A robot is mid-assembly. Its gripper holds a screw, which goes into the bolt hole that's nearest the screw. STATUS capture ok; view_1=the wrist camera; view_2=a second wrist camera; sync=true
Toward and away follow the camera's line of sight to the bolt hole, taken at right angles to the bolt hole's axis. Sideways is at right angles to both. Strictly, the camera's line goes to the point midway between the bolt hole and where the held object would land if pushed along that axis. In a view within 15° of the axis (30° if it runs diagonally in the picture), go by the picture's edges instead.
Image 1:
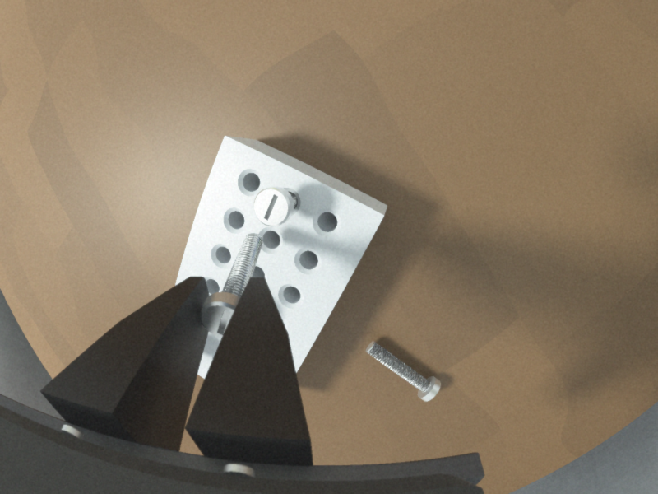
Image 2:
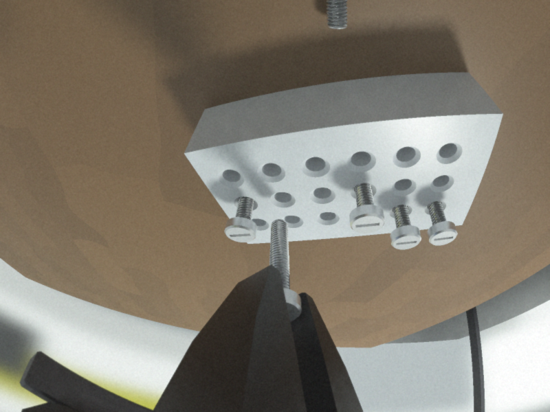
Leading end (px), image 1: (253, 240)
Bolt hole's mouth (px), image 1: (269, 240)
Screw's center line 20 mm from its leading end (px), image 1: (243, 268)
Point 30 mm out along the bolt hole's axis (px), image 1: (239, 258)
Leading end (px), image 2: (279, 225)
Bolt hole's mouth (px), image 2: (282, 200)
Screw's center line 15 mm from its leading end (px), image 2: (279, 246)
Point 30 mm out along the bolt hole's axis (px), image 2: (277, 255)
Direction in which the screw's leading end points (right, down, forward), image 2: [0.01, -0.56, 0.83]
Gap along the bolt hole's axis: 12 mm
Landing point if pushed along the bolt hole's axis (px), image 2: (281, 204)
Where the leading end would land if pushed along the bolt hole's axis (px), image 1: (265, 234)
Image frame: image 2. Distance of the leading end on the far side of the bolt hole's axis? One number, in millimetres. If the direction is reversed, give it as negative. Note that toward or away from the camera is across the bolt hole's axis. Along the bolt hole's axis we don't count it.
3
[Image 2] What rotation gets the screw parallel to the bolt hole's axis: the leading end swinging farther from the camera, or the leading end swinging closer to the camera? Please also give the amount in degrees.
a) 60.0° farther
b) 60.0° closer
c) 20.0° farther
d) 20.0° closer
d
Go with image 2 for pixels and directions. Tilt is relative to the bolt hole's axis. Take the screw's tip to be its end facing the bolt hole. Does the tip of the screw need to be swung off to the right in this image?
Yes.
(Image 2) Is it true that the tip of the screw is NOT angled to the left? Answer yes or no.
no
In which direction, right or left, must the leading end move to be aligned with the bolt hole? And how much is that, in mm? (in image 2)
0 mm
